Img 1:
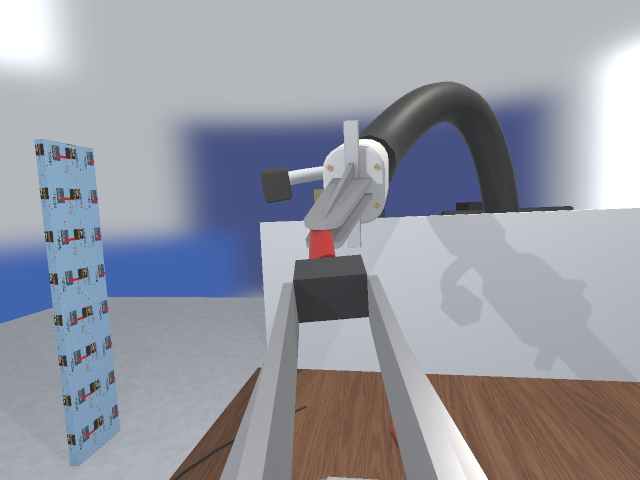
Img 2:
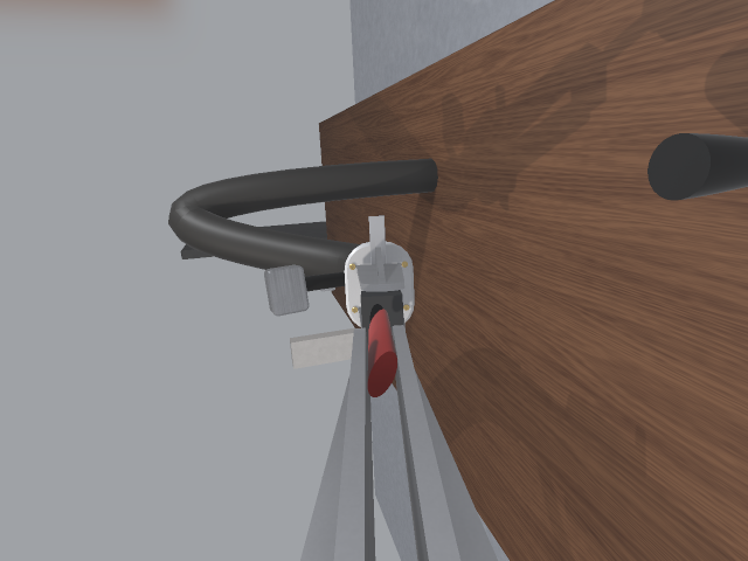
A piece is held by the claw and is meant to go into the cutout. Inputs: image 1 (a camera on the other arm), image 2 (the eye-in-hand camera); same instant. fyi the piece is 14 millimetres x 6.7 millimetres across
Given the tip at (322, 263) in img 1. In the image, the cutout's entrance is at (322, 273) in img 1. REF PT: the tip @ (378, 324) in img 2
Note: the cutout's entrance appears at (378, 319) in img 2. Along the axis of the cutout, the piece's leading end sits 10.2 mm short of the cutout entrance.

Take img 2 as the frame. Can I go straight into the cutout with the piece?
Not yet. Roll the piece 26° counterclockwise, as seen from its tail end. Then guide it straight in.
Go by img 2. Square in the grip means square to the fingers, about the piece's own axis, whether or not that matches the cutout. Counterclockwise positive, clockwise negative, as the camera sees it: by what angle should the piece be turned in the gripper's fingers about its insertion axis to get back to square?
28°
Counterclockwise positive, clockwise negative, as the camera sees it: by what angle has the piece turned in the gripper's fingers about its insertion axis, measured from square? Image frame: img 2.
-28°
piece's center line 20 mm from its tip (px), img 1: (321, 247)
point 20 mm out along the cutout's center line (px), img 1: (321, 255)
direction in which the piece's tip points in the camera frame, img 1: [0.01, 0.35, -0.94]
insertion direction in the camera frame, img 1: [0.01, 0.35, -0.94]
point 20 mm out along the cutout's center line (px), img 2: (378, 329)
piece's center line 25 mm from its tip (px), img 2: (379, 338)
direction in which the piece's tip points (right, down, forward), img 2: [-0.01, -0.11, 0.99]
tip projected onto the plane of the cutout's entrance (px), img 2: (378, 319)
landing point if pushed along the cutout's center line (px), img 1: (322, 273)
